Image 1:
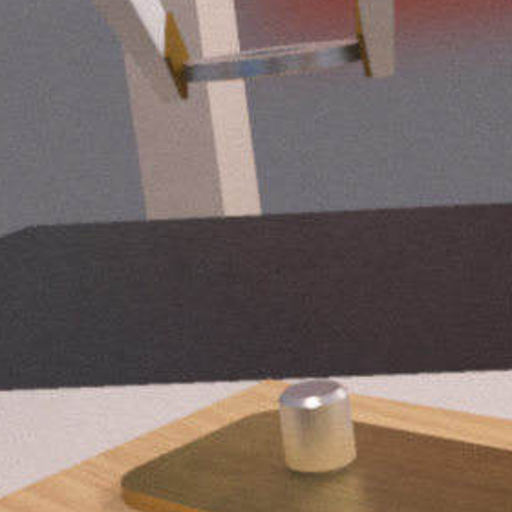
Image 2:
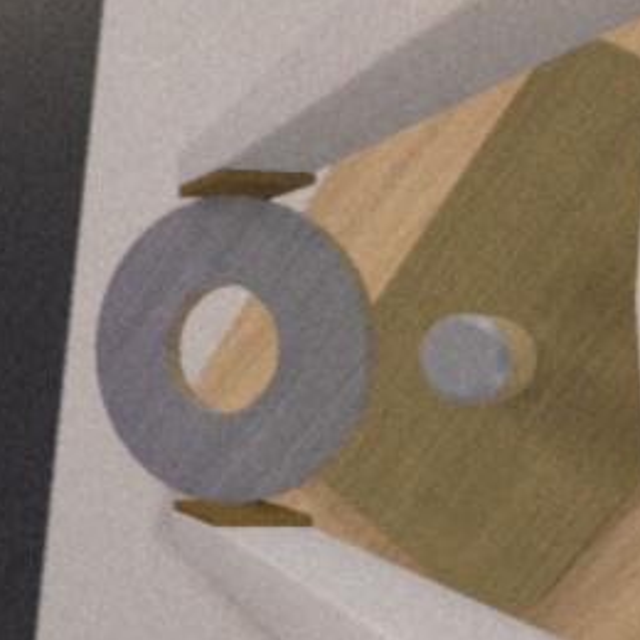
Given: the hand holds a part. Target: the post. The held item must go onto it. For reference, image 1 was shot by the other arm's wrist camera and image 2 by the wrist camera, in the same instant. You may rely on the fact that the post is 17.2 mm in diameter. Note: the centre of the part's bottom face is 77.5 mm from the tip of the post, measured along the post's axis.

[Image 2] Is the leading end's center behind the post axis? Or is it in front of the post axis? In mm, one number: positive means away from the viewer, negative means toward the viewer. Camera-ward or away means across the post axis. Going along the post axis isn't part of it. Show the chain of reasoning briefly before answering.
Image 2: leading end at (234, 349), post at (460, 358)
Image 1: leading end at (274, 69), post at (312, 388)
Let g be the gap along the axis, d the offset away from image 2's camera, and s the offset downward in image 2
s ≈ 0.0 mm
In image 2 it looks 29.8 mm out along the axis: 0.33 g + 0.94 d = 29.8
In image 1 it looks 75.0 mm out along the axis: 0.95 g + 0.3 d + 0.05 s = 75.0
Solving: g = 77.5 mm, d = 4.5 mm
Answer: 4.5

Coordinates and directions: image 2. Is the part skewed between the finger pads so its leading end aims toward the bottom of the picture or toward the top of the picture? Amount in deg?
0 degrees
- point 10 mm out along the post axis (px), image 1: (307, 349)
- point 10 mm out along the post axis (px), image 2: (440, 357)
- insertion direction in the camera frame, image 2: [0.64, 0.04, 0.77]
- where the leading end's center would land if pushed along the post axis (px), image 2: (438, 357)
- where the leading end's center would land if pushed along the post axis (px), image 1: (314, 383)

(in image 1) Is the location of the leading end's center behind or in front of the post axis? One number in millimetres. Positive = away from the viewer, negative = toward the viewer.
4.0

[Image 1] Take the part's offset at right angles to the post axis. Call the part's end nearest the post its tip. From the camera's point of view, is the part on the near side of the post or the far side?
The far side.
